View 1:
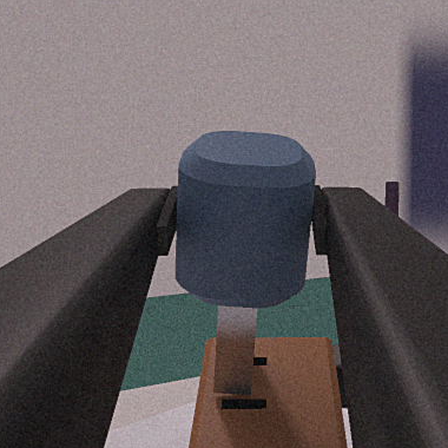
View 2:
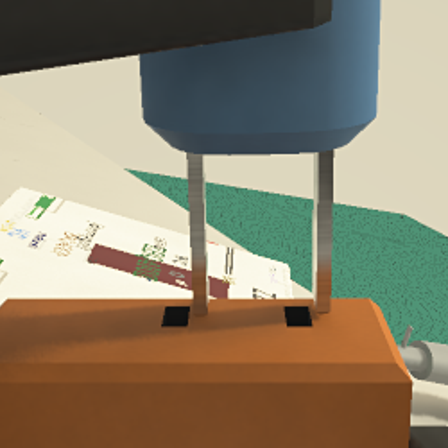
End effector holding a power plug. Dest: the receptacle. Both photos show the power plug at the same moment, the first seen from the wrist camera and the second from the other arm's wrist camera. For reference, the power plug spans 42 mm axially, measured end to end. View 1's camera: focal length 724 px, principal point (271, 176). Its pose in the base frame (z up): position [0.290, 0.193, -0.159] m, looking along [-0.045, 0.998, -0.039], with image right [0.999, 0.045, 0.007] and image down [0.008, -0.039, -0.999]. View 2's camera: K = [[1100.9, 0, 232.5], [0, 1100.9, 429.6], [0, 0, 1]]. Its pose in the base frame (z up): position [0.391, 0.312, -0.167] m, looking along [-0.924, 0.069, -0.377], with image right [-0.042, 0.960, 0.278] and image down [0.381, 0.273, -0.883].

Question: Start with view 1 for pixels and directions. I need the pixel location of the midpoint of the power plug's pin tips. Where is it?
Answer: (234, 370)
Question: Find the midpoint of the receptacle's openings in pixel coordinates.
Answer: (245, 381)
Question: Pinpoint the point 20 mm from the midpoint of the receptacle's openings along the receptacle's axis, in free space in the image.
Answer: (243, 277)
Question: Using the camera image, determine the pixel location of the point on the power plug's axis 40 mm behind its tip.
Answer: (248, 156)
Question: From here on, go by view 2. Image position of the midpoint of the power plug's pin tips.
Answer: (261, 305)
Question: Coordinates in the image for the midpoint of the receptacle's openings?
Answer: (237, 316)
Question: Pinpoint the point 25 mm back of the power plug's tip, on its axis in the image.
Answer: (258, 59)
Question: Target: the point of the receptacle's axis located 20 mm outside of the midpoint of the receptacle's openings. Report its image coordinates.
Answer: (237, 118)
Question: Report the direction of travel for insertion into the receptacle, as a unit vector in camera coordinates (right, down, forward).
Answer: [0.00, 0.92, 0.38]
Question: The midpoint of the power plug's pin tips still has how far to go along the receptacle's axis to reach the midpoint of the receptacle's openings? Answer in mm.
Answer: 1 mm
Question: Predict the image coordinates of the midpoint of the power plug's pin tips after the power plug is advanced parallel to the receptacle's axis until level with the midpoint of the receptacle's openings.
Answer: (261, 310)
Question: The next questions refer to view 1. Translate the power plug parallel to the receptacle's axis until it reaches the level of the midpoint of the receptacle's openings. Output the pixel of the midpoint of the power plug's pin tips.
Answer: (234, 373)
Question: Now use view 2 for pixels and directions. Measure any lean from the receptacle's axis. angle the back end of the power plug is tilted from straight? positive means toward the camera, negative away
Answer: +5°
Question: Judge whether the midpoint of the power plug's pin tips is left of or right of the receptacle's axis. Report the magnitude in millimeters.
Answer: Right, 3 mm
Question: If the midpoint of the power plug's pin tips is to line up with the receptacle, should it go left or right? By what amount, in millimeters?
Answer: Left, 3 mm
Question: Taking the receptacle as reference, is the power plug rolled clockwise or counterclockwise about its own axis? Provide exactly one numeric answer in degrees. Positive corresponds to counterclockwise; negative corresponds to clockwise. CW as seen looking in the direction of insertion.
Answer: 0
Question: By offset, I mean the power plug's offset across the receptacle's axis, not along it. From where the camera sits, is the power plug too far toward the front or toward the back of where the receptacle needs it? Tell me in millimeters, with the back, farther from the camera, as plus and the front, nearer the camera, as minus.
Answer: +2 mm
